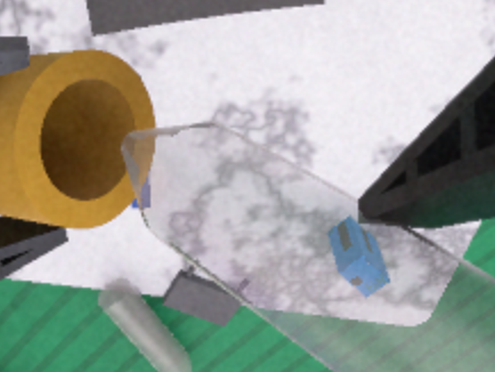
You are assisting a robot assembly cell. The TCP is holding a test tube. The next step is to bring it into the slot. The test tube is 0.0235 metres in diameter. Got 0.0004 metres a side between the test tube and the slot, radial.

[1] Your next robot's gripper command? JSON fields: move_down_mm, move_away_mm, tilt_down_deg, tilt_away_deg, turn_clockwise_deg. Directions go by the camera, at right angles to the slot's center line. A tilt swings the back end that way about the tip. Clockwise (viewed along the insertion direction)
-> {"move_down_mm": -0.4, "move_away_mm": -5.8, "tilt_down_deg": -17, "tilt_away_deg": 6, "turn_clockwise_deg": 0}
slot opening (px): [90, 139]
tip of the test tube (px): [133, 144]
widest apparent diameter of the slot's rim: 122 px
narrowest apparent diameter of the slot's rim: 95 px
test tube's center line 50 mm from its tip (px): [304, 254]
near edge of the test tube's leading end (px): [121, 143]
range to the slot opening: 15.4 cm
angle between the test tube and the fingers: 40 deg
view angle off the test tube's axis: 39 deg
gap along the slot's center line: 7 mm
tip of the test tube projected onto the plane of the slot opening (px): [112, 143]
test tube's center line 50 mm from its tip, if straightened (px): [345, 164]
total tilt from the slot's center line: 18 deg
